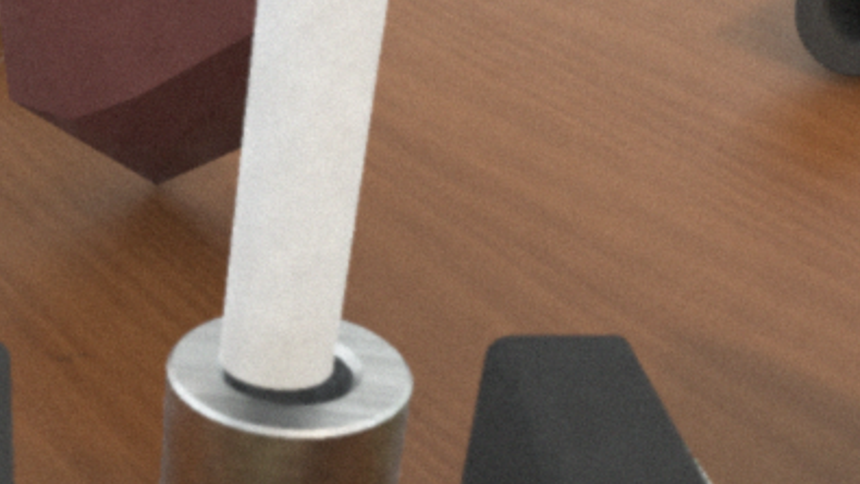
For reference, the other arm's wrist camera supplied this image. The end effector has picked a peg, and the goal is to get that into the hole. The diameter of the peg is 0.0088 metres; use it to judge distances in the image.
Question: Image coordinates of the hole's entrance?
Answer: (289, 366)

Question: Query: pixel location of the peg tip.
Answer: (275, 361)

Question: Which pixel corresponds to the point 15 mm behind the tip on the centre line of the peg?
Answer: (299, 179)

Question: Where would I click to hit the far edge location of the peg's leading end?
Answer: (278, 336)

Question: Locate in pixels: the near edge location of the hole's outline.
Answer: (286, 400)

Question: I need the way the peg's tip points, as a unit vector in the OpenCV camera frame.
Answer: [-0.04, 0.84, 0.54]

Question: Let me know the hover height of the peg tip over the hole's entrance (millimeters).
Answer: 2.5

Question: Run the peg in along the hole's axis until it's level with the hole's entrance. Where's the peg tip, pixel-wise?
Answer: (273, 389)

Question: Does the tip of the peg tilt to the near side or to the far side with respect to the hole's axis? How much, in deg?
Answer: 3° to the near side

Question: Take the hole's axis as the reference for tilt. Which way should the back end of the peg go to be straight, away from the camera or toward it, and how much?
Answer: Toward the camera, 3 degrees.

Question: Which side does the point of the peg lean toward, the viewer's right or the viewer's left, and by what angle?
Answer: The viewer's left, 2°

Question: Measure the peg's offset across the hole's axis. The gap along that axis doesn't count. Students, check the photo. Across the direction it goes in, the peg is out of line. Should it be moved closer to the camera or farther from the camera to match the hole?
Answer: Farther

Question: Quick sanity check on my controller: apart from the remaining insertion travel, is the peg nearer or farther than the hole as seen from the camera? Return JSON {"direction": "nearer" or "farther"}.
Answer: {"direction": "nearer"}

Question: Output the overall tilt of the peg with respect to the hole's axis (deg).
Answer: 3
